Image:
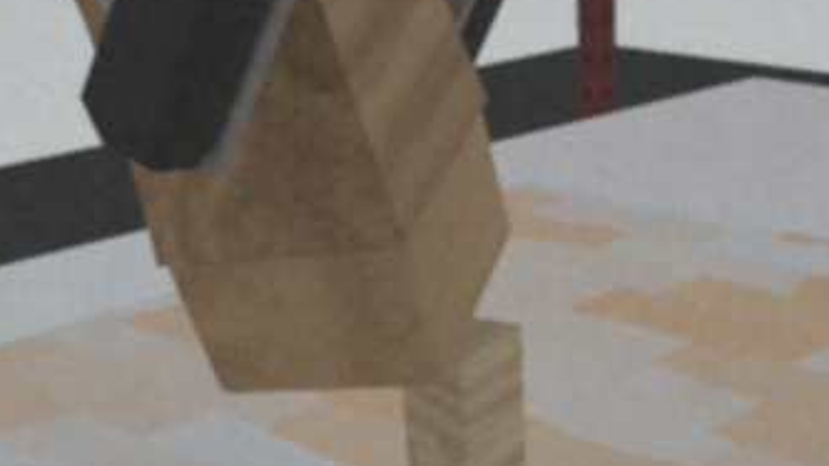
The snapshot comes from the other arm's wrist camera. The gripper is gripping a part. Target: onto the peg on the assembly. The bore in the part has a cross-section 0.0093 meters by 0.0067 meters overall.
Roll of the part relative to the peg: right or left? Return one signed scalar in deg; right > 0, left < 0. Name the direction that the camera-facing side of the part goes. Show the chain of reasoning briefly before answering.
Across its lower end, its midline runs from (266, 315) to (482, 301)
Matched to the peg, that would run from (282, 296) to (468, 322)
So it's rolled about 17° right
=> 17
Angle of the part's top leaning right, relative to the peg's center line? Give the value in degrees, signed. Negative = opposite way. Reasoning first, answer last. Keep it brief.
Lower end at (371, 308)
10 mm back along its center line: (329, 185)
If it were straight, that would be at (359, 169)
The difference has a component of 30.1 px left
At about 14.6 px/mm, that's 30.1 / 14.6 = 2.1 mm
Its top leans asin(2.1 / 10) = 12° that way, so its lower end points right
=> -12
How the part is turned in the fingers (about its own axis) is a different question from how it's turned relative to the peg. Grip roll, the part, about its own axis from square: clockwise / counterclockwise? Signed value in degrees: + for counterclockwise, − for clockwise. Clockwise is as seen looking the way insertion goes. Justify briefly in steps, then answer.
Across its lower end, its midline runs from (266, 315) to (482, 301)
Square in the fingers, that would run from (264, 318) to (483, 297)
So it's rolled about 3° clockwise
=> -3
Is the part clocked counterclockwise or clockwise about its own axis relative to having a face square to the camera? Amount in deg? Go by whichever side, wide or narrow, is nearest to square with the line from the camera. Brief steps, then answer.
Across its lower end, its midline runs from (266, 315) to (482, 301)
Square to the camera, that would run from (259, 346) to (483, 270)
So it's rolled about 28° clockwise
=> 28 degrees clockwise
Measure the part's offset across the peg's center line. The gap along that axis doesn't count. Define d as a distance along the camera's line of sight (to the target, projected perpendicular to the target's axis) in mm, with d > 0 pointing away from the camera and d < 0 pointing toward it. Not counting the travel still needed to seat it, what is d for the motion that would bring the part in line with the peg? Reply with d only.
5.4
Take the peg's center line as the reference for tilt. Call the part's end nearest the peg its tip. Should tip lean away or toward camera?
toward
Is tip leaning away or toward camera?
away
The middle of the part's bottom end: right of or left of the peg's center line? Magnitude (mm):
6.6 mm left
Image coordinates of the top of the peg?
(461, 336)
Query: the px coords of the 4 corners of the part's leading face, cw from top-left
(311, 243), (515, 226), (444, 388), (216, 396)
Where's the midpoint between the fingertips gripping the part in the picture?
(290, 147)
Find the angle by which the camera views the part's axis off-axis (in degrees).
60
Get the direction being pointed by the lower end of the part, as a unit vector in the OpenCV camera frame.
[0.25, 0.72, 0.65]
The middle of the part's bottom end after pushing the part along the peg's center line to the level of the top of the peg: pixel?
(376, 368)
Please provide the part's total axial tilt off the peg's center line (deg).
17
